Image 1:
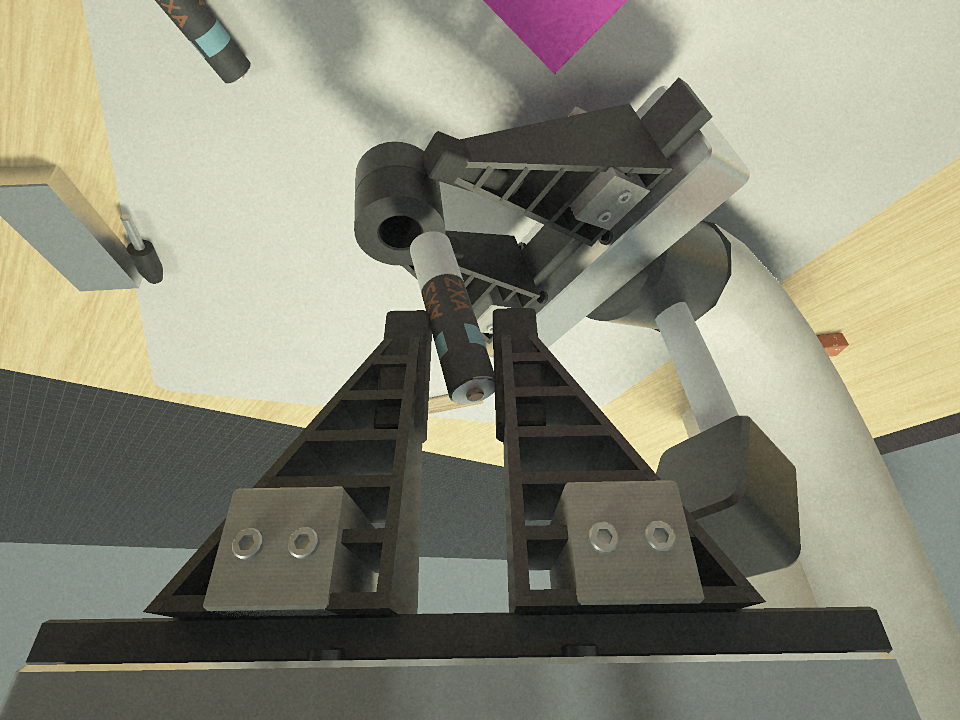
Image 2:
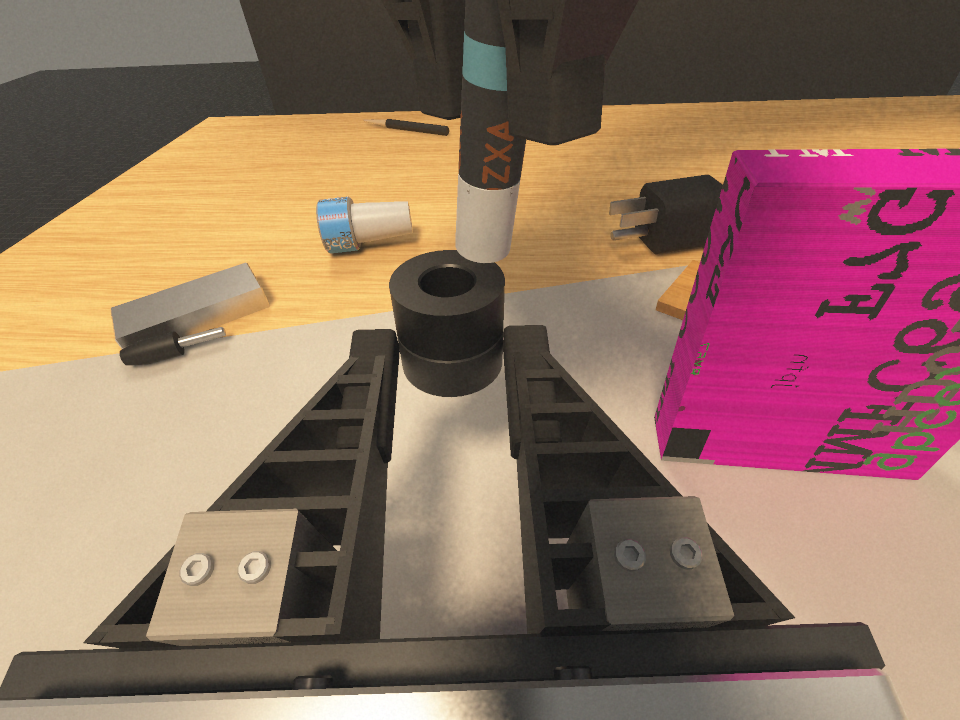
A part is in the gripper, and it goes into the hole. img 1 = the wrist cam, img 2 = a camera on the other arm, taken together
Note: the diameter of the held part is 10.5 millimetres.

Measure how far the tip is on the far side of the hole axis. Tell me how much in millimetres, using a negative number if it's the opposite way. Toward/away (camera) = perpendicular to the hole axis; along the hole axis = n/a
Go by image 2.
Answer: -4.4
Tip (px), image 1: (430, 246)
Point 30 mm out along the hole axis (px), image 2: (437, 130)
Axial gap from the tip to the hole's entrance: 10.1 mm
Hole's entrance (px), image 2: (447, 279)
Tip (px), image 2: (482, 247)
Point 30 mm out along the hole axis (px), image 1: (405, 320)
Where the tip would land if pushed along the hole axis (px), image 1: (427, 220)
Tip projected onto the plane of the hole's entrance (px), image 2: (483, 290)
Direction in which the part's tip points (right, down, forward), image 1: [-0.26, -0.81, 0.53]
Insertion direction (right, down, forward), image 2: [0.01, 0.73, 0.69]
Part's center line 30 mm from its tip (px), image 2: (498, 75)
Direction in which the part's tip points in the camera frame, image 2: [-0.07, 0.65, 0.76]
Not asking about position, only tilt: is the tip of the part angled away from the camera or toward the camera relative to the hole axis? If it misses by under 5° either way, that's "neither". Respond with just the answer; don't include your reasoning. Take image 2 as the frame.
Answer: Away
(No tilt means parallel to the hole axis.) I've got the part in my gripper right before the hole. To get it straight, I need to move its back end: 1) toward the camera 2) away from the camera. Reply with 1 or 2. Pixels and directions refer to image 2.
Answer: 2
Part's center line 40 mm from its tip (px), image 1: (469, 376)
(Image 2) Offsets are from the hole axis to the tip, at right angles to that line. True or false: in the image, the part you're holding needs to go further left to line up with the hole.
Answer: True
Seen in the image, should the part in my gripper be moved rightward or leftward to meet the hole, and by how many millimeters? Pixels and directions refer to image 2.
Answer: Leftward, 7.4 mm
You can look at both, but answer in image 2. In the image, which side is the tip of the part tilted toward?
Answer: Left
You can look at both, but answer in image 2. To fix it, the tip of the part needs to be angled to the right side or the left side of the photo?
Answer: It needs to be angled to the right side.
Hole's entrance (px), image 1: (400, 233)
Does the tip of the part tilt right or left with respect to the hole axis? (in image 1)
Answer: Left
